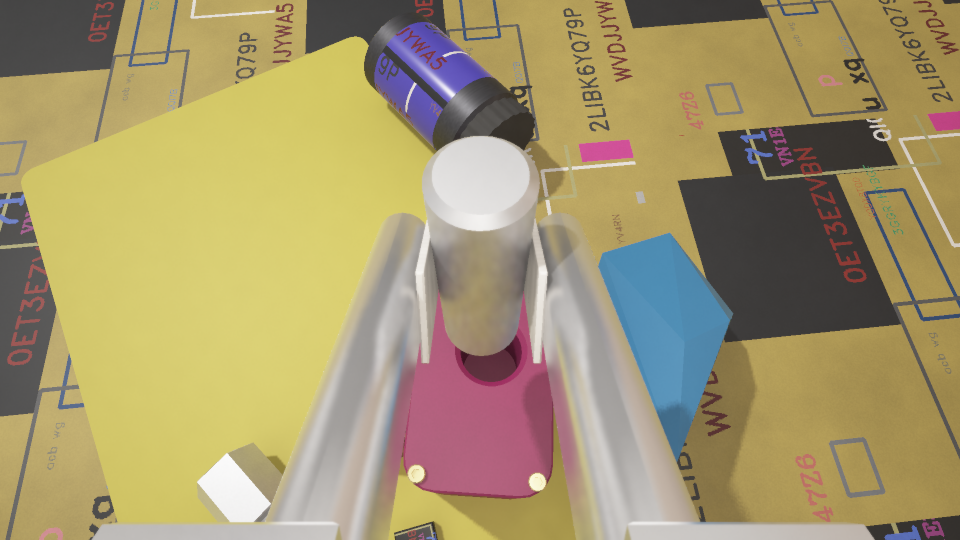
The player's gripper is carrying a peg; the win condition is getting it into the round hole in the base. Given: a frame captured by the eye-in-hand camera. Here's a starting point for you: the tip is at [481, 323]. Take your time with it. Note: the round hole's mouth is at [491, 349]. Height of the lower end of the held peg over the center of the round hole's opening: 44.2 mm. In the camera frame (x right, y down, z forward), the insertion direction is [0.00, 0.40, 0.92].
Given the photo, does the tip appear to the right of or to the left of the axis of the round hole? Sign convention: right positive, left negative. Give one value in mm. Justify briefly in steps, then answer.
Tip at [481, 323], round hole at [491, 349]
Gap along the axis ≈ 44.2 mm
Pushed straight in, it lands at [481, 359]
Its miss has a component of 10.0 px left
Scale that way ≈ 2.68 px/mm
Offset = 10.0 / 2.68 = 3.7 mm
=> -3.7

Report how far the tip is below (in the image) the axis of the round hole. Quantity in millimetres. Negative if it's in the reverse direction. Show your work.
Tip at [481, 323], round hole at [491, 349]
Gap along the axis ≈ 44.2 mm
Pushed straight in, it lands at [481, 359]
Its miss has a component of 9.5 px toward the bottom of the picture
Scale that way ≈ 2.62 px/mm
Offset = 9.5 / 2.62 = 3.6 mm
=> +3.6

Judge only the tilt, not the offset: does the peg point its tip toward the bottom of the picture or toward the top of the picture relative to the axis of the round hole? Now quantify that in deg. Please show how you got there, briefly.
Tip at [481, 323]
50 mm back along its center line: [481, 233]
If it were straight, that would be at [482, 250]
The difference has a component of 17.0 px toward the top of the picture
At about 4.21 px/mm, that's 17.0 / 4.21 = 4.0 mm
Its tail end leans asin(4.0 / 50) = 5° that way, so its tip points toward the bottom of the picture
=> Down, 5°

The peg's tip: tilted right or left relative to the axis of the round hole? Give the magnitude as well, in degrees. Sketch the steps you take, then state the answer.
Tip at [481, 323]
50 mm back along its center line: [481, 233]
If it were straight, that would be at [482, 250]
The difference has a component of 1.0 px left
At about 4.7 px/mm, that's 1.0 / 4.7 = 0.2 mm
Its tail end leans asin(0.2 / 50) = 0° that way
=> 0°

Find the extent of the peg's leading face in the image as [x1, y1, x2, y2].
[451, 296, 511, 351]

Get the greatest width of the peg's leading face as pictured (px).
60 px

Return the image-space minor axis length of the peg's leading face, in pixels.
55 px

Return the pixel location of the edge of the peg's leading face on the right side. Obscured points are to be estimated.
[511, 322]

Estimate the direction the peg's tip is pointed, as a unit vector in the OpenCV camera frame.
[0.00, 0.47, 0.88]

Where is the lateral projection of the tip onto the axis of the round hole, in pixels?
[494, 311]
